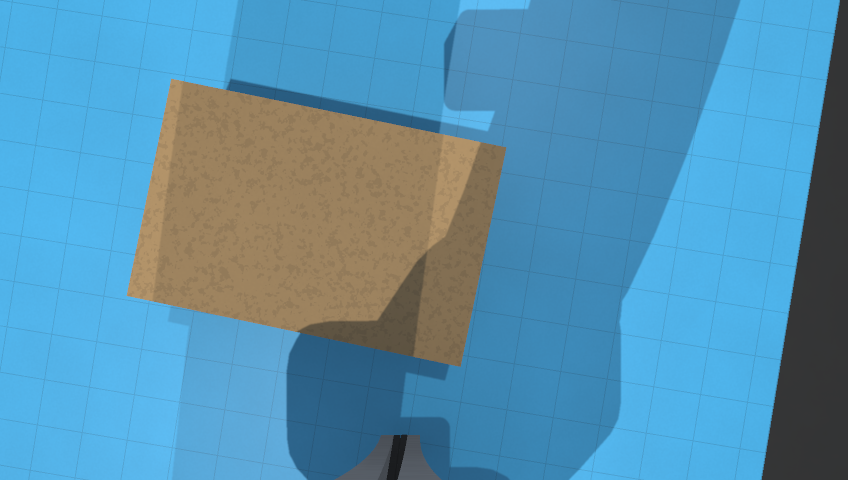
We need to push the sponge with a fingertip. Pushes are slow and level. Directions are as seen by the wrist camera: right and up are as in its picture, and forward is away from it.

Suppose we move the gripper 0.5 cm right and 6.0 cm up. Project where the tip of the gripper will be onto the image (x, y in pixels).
[417, 270]

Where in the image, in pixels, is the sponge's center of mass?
[326, 223]

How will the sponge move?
It slides, and turns counterclockwise by about 25° (seen from above).
